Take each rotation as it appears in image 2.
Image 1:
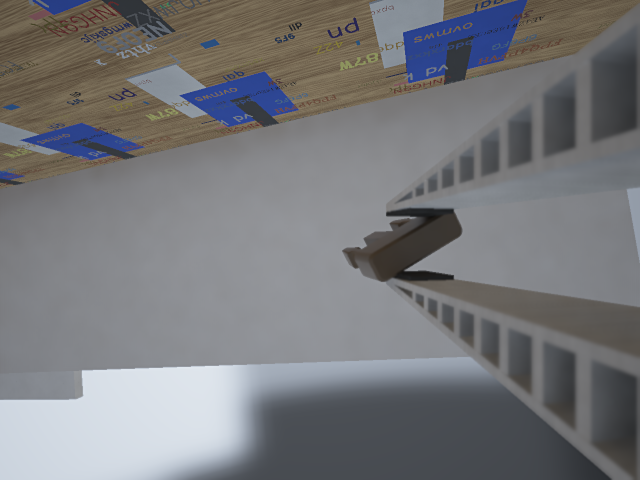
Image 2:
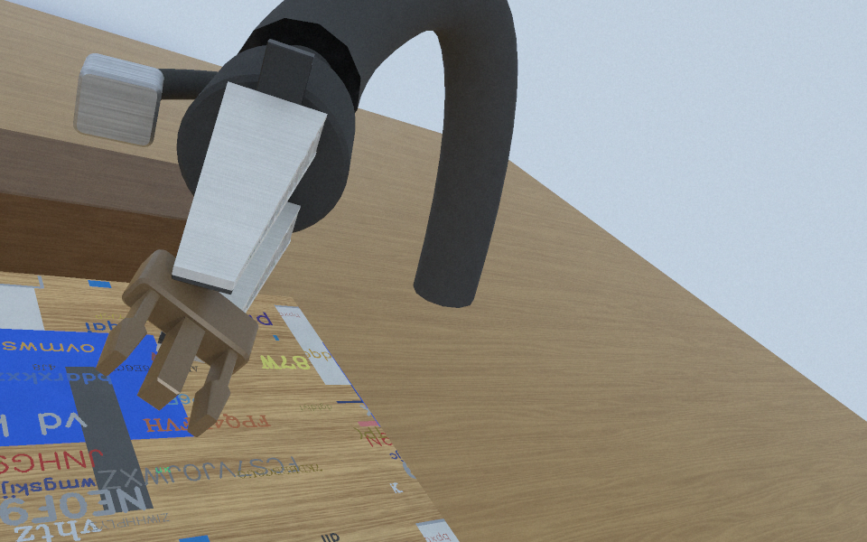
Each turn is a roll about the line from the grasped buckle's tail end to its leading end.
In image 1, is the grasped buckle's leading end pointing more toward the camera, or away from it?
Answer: away
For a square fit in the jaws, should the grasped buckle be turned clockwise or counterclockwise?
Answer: counterclockwise
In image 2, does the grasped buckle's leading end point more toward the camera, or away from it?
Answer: toward
